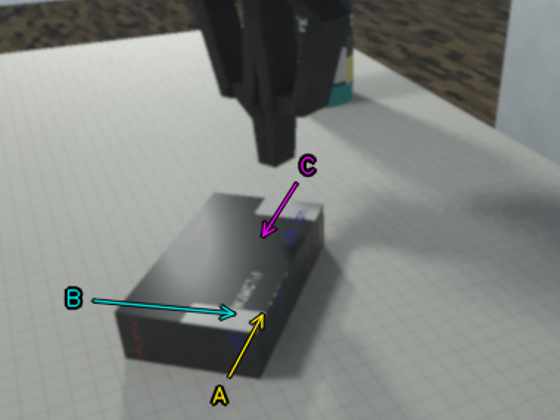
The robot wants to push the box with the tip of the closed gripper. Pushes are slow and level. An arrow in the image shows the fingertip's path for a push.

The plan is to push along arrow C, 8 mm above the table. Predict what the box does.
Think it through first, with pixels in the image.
The push goes from (296, 183) to (263, 235).
In the image, it goes mostly down.
The center of mass is at (233, 273). Projected to the push's height, it's at (234, 280).
The push's line passes through the center of mass.
Pushing down, through the center of mass, slides it with almost no turn.
Answer: It slides along with almost no turn.
